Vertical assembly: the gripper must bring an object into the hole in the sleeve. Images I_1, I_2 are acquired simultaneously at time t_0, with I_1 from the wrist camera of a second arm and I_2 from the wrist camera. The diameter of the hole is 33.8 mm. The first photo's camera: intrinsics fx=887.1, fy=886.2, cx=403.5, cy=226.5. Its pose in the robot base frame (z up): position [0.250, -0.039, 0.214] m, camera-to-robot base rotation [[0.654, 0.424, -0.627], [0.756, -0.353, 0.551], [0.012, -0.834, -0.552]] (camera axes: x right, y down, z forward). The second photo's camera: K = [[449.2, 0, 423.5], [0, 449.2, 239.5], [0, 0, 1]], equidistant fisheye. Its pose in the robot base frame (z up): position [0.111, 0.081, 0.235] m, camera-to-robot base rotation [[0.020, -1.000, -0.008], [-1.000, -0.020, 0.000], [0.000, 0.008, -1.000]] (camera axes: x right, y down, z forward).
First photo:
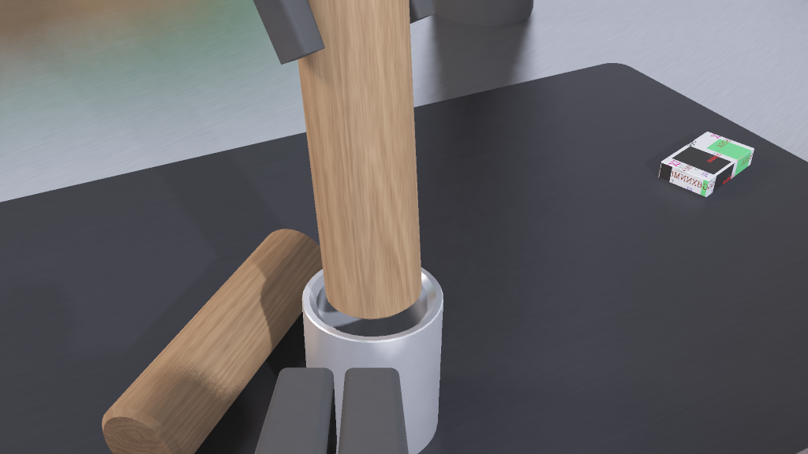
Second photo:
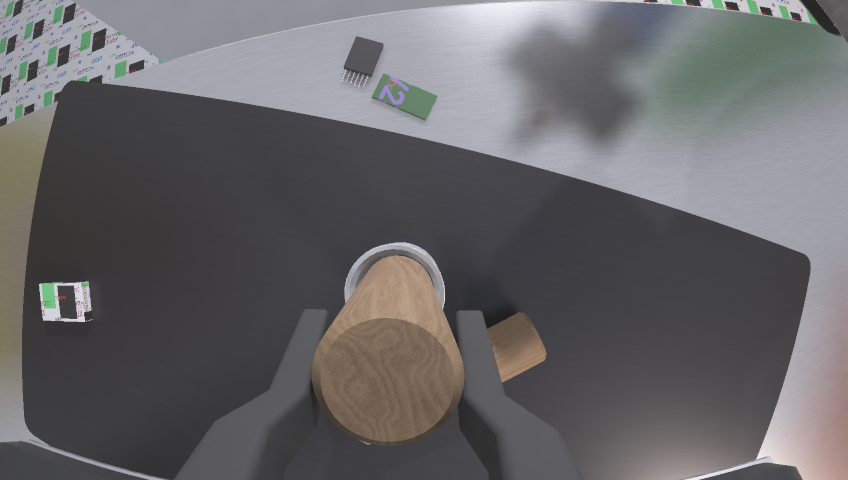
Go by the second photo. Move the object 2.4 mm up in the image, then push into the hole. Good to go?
Not yet. That move goes the wrong way. Swing the object's back end 2 deg left and 2 deg up in the image, pivoting on its leading end. Move the object 2.4 mm down in the image. Then slide it straight in.

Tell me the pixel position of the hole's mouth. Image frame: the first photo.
x=372, y=295

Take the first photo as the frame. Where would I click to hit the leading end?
x=374, y=293

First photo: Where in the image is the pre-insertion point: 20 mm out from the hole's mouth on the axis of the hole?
x=372, y=239

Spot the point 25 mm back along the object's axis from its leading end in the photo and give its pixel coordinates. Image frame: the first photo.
x=368, y=222

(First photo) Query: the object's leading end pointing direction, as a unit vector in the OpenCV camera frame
[0.05, 0.84, 0.55]

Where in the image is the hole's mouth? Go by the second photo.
x=394, y=294

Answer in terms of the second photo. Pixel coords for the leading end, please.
x=397, y=289

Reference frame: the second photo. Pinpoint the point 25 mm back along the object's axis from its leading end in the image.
x=396, y=301

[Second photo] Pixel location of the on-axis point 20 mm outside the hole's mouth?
x=390, y=301

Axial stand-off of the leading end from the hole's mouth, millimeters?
2.9 mm

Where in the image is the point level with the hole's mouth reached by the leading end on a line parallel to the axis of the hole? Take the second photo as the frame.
x=397, y=288

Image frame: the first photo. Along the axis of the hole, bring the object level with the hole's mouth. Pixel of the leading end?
x=374, y=301
